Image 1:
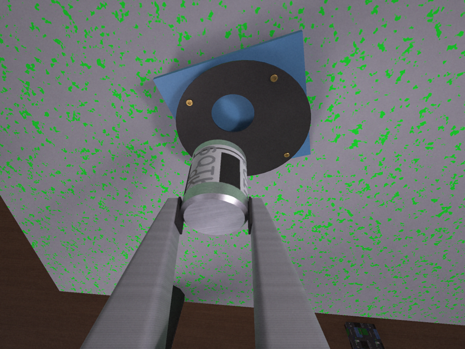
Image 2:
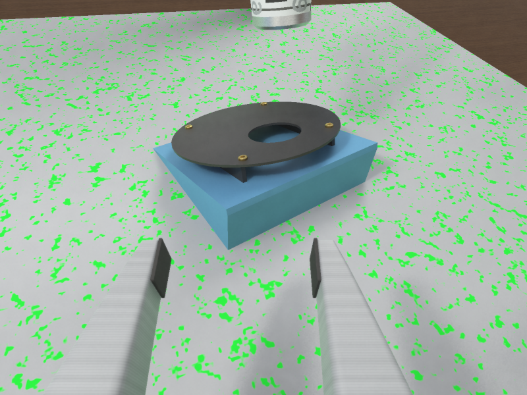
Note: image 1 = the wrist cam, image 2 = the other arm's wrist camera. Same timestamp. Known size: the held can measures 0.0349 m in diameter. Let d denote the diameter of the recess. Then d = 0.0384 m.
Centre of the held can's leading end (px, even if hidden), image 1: (219, 159)
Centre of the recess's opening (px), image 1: (232, 114)
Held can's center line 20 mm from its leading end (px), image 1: (217, 181)
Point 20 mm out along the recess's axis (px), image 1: (232, 127)
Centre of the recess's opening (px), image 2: (274, 131)
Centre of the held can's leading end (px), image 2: (282, 25)
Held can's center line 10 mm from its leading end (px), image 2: (281, 6)
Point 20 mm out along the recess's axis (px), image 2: (271, 104)
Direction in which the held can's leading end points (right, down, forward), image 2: [0.08, 0.83, 0.56]
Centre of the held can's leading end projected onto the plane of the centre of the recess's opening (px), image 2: (290, 132)
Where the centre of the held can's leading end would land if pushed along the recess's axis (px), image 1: (222, 106)

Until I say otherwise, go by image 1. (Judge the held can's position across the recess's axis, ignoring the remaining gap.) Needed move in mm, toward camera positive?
-7.6 mm

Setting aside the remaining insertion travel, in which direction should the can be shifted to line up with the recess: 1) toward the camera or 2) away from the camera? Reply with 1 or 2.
2

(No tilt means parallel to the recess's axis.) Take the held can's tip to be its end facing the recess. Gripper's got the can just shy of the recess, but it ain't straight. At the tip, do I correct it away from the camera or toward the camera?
Toward

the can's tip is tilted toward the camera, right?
no

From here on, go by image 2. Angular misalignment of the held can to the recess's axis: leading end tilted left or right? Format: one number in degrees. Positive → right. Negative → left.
-1
